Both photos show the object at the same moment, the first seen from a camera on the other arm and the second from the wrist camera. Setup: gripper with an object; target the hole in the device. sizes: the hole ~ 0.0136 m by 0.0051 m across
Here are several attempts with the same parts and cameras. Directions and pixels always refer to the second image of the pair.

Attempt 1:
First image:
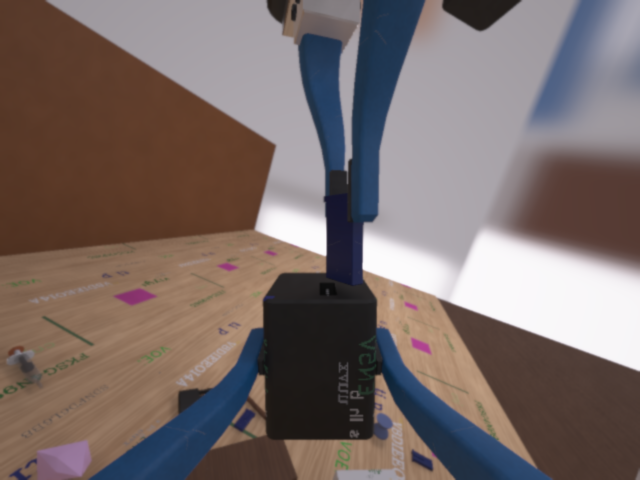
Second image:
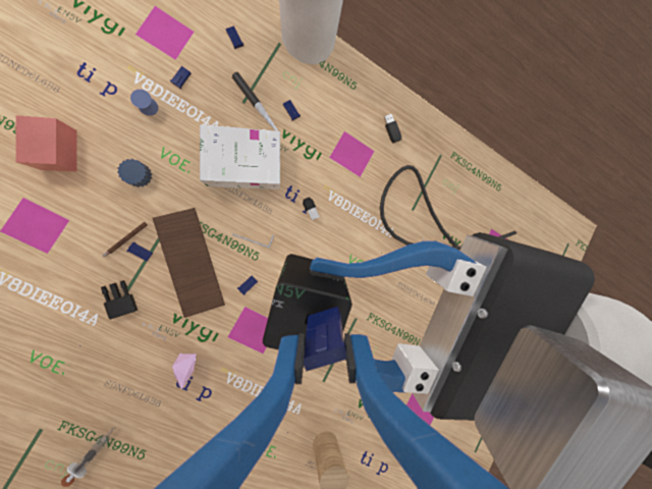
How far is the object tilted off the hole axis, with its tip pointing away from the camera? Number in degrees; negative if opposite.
1
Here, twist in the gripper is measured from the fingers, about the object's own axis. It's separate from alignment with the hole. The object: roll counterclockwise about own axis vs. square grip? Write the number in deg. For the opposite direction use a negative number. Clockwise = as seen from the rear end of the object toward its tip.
18
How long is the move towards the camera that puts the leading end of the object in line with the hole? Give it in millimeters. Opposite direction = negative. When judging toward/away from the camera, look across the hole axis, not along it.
-4.6
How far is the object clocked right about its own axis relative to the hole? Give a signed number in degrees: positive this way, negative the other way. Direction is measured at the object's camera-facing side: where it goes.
-35
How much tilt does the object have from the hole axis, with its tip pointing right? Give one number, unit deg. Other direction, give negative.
2
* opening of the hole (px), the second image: [320, 322]
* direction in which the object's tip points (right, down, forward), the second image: [-0.01, -0.25, 0.97]

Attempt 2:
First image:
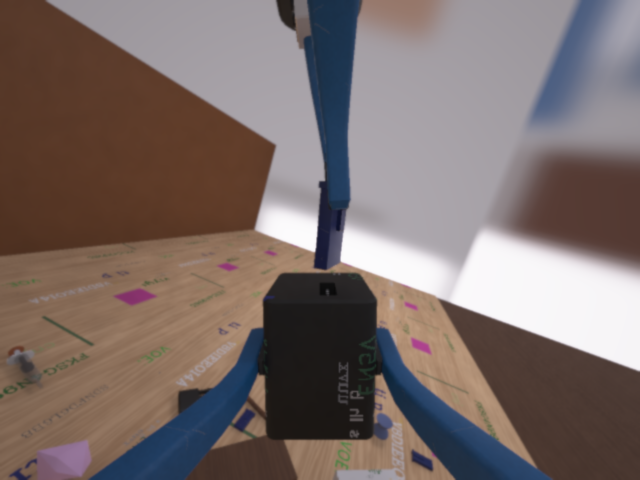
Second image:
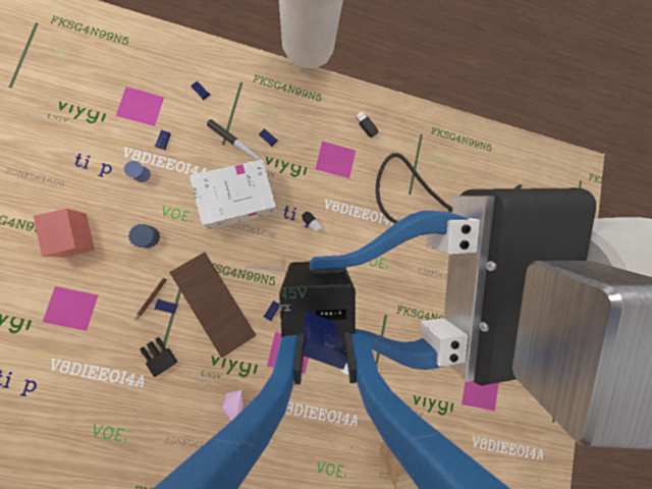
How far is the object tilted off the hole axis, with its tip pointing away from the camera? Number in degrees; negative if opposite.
5
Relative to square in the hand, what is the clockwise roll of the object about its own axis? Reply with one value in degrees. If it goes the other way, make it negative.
24
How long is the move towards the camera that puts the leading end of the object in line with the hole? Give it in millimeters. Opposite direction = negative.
-0.5
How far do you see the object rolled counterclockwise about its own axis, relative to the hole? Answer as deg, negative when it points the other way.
-24
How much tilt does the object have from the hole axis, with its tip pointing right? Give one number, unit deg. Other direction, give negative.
-3
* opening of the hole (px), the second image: [331, 314]
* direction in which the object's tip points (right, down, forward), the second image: [-0.09, -0.10, 0.99]

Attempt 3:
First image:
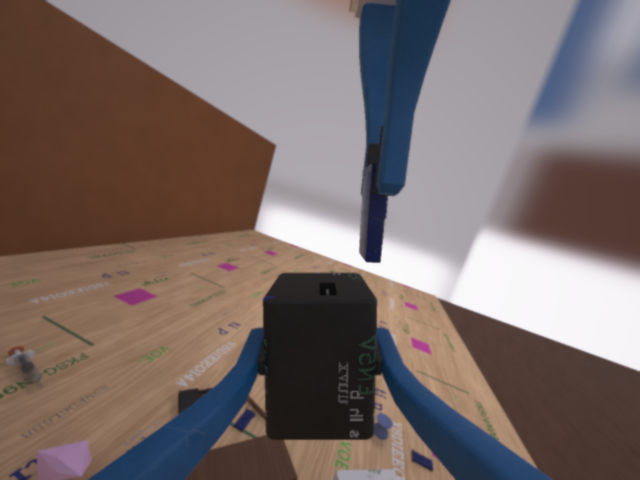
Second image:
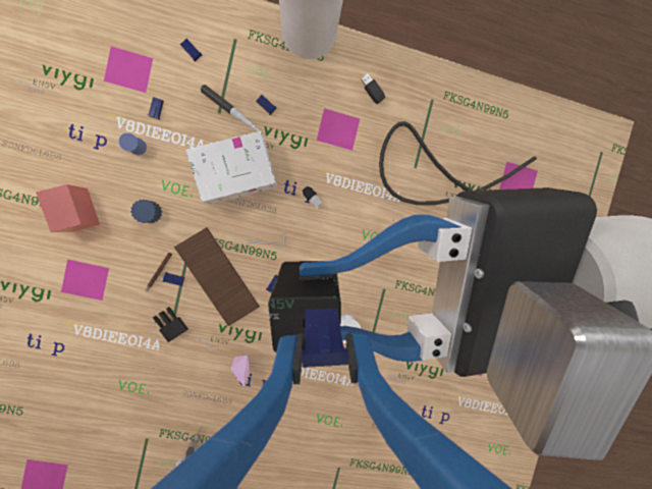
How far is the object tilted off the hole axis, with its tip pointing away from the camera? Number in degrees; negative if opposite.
3
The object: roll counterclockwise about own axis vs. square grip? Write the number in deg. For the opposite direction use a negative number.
0
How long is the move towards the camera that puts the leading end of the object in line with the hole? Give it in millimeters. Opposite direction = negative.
-12.3
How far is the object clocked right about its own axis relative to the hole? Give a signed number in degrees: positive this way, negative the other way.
0
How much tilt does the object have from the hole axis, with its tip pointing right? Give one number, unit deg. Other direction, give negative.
-3
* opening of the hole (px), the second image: [317, 323]
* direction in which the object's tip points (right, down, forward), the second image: [-0.07, -0.30, 0.95]

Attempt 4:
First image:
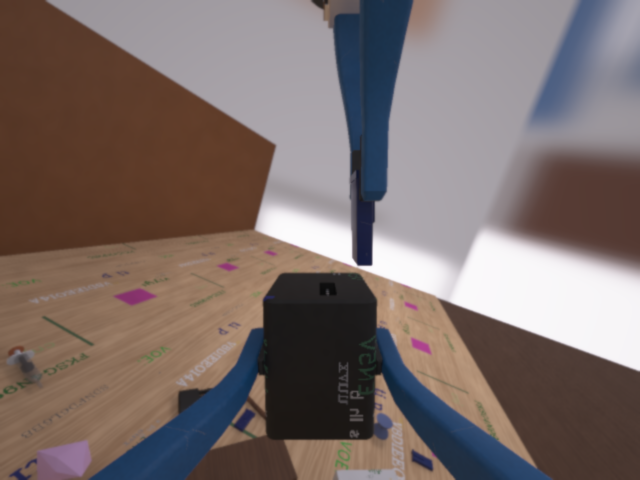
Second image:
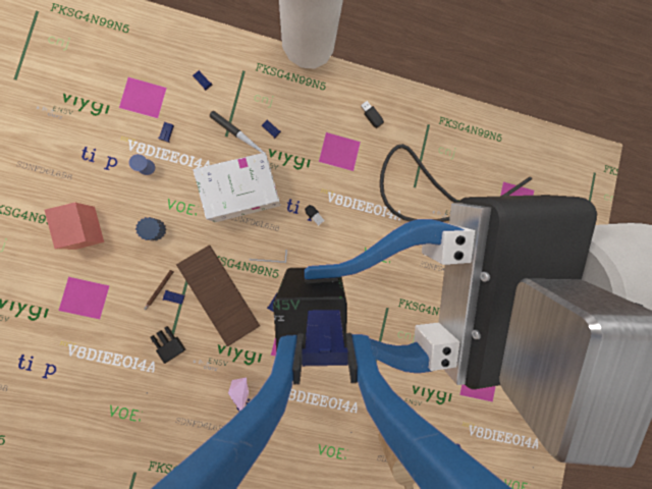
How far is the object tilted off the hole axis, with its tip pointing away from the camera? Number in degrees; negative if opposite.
-1
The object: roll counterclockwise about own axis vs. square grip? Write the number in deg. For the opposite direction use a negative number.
0
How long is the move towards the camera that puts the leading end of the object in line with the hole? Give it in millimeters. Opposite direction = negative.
-10.2
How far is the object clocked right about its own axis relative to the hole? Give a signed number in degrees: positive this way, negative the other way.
0
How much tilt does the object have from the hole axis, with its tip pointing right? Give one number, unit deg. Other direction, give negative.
0
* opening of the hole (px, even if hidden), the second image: [323, 325]
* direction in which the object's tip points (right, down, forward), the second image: [-0.02, -0.28, 0.96]

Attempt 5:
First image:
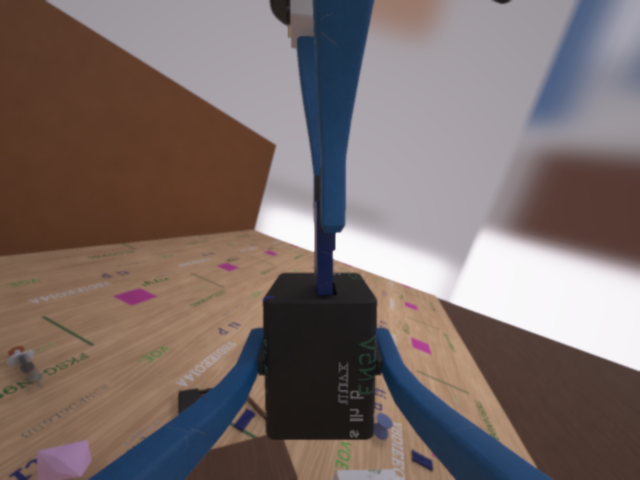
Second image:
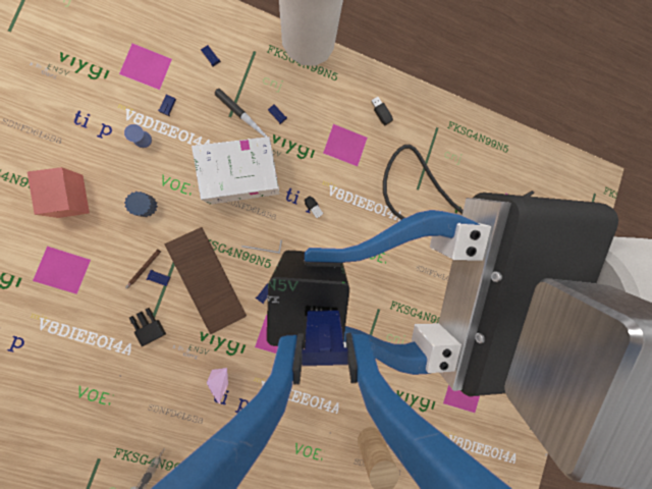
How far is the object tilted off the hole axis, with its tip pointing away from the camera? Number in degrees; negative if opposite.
0
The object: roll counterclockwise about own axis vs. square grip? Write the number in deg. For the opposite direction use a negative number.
0
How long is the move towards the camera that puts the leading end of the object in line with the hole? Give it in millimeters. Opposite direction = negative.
1.6
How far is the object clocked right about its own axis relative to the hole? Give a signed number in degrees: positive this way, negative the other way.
-6
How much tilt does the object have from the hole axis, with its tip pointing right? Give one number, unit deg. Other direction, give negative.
-1
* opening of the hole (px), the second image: [321, 311]
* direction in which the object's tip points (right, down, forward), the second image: [-0.03, -0.25, 0.97]

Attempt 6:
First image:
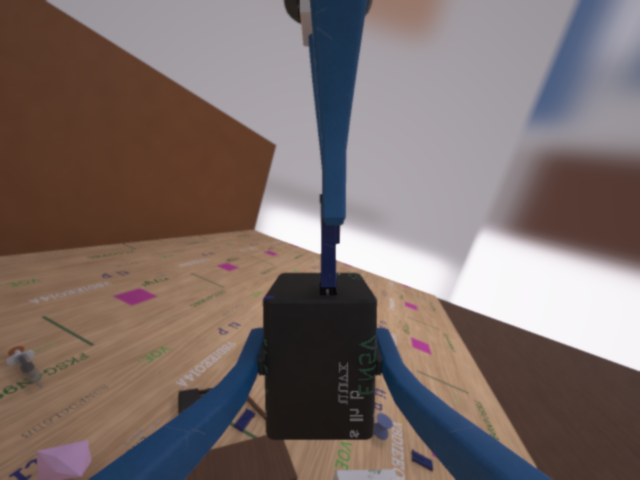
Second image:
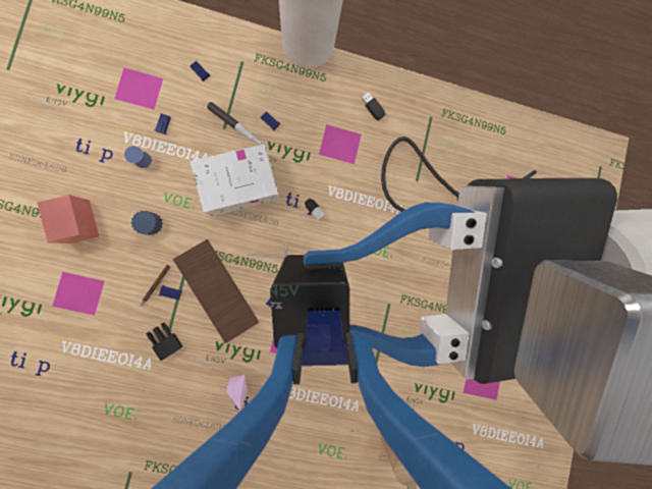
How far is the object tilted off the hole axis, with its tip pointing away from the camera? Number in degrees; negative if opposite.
0
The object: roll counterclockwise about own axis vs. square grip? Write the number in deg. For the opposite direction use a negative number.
0
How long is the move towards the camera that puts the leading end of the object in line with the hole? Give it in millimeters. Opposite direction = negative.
0.0
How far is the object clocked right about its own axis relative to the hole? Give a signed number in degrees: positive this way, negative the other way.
0
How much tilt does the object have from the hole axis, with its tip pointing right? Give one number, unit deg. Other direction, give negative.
0
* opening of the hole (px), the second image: [324, 313]
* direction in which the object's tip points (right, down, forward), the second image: [-0.01, -0.25, 0.97]
